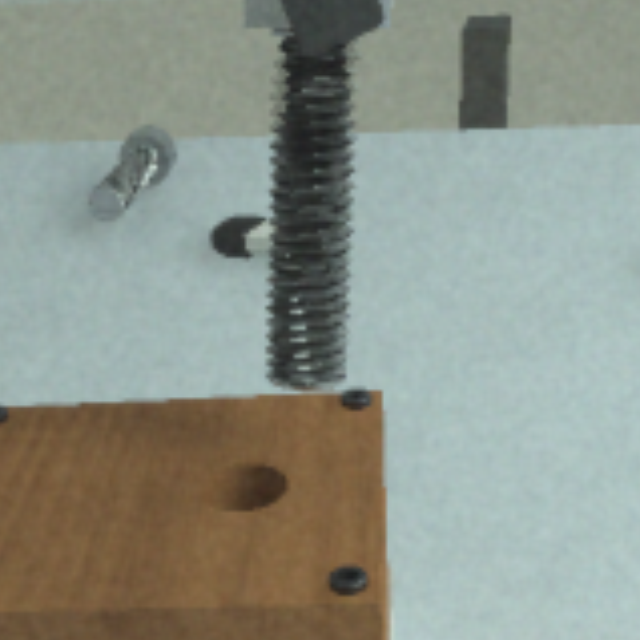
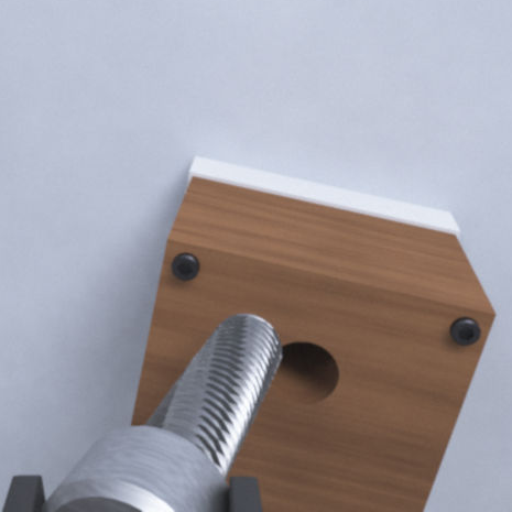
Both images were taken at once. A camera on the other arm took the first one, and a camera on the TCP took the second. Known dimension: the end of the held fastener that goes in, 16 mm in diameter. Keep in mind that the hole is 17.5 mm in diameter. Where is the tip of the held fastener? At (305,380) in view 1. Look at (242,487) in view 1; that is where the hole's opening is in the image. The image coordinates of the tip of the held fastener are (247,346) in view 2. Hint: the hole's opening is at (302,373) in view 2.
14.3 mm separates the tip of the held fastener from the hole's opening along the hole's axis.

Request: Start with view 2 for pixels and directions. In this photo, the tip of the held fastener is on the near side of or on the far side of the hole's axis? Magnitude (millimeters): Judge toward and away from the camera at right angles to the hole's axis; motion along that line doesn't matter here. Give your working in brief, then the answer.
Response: View 2: tip at (247,346), hole at (302,373)
View 1: tip at (305,380), hole at (242,487)
Let g be the gap along the axis, d the offset away from view 2's camera, and s the offset to the right in view 2
s ≈ -12.6 mm
In view 2 it looks -5.6 mm out along the axis: 0.53 g + 0.84 d + 0.05 s = -5.6
In view 1 it looks 19.0 mm out along the axis: 0.86 g - 0.02 d - 0.51 s = 19.0
Solving: g = 14.3 mm, d = -14.9 mm
Answer: Near side, 14.9 mm
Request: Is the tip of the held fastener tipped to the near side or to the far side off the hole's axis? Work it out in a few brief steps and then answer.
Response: Tip at (247,346)
50 mm back along its center line: (175,468)
If it were straight, that would be at (229,509)
The difference has a component of 30.8 px to the near side
At about 5.19 px/mm, that's 30.8 / 5.19 = 5.9 mm
Its back end leans asin(5.9 / 50) = 7° that way, so its tip points to the far side
Answer: Far side
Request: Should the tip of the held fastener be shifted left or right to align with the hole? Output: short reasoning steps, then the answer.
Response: Tip at (247,346), hole at (302,373)
Gap along the axis ≈ 14.3 mm
Pushed straight in, it lands at (251,314)
Its miss has a component of 53.5 px left
Scale that way ≈ 4.24 px/mm
Offset = 53.5 / 4.24 = 12.6 mm
Answer: Right
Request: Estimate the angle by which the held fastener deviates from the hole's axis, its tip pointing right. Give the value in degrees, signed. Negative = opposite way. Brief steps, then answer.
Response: Tip at (247,346)
50 mm back along its center line: (175,468)
If it were straight, that would be at (229,509)
The difference has a component of 56.0 px left
At about 6.31 px/mm, that's 56.0 / 6.31 = 8.9 mm
Its back end leans asin(8.9 / 50) = 10° that way, so its tip points right
Answer: 10
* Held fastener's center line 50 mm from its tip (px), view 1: (314,93)
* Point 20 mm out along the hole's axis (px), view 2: (302,424)
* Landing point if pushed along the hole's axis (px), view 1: (310,445)
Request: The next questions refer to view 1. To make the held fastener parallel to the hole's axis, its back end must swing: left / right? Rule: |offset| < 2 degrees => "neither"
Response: Left
